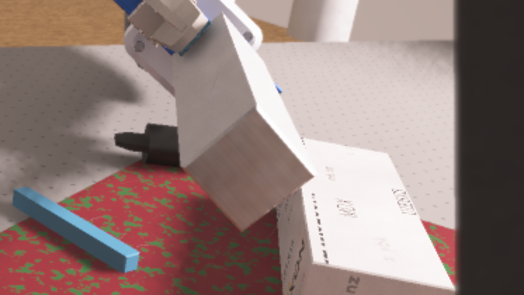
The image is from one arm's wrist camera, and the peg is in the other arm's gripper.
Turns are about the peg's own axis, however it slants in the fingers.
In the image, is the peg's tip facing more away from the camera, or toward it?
Toward
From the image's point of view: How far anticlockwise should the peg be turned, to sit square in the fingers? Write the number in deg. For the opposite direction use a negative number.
6
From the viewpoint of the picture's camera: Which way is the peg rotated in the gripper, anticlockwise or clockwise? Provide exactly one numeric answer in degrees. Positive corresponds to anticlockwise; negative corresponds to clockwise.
-6
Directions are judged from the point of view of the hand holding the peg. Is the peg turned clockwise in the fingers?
No
